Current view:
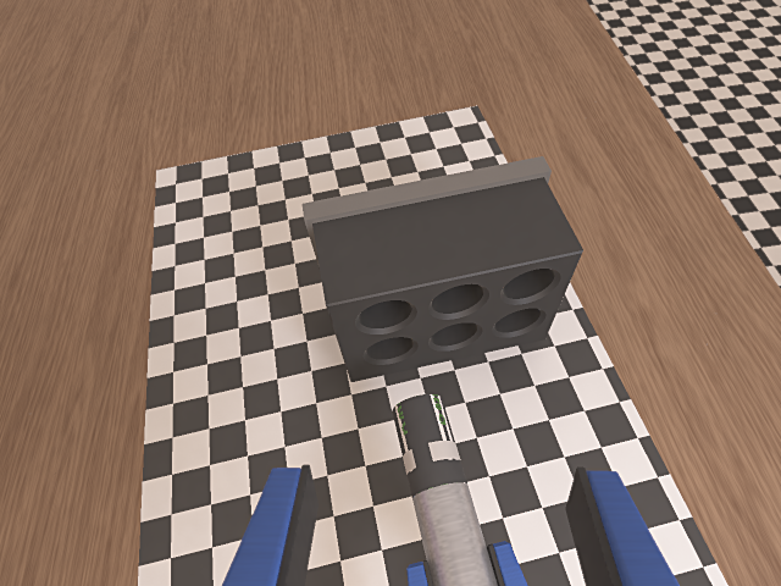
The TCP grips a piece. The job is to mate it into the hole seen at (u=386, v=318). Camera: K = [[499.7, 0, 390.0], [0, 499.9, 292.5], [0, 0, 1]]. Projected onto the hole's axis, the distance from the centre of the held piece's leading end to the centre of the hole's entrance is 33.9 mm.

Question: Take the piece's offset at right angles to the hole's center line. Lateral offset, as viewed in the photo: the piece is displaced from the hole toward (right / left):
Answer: Right
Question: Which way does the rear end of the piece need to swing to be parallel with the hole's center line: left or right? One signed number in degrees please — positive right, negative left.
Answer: -0.7
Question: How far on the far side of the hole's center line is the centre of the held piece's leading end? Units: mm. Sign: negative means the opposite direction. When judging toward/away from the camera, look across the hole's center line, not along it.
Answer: 15
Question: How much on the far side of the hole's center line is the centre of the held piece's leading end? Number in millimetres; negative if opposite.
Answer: 15
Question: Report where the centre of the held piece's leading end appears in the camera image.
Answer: (417, 404)
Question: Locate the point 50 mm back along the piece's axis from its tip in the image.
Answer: (452, 537)
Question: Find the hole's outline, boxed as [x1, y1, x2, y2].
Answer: [359, 303, 412, 332]
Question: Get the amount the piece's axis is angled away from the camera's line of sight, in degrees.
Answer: 69.4 deg
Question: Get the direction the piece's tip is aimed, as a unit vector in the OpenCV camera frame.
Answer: [-0.22, -0.81, 0.55]
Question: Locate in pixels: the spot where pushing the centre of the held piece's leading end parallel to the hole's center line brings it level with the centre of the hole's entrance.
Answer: (399, 333)
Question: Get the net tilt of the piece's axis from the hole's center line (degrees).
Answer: 1.0 deg
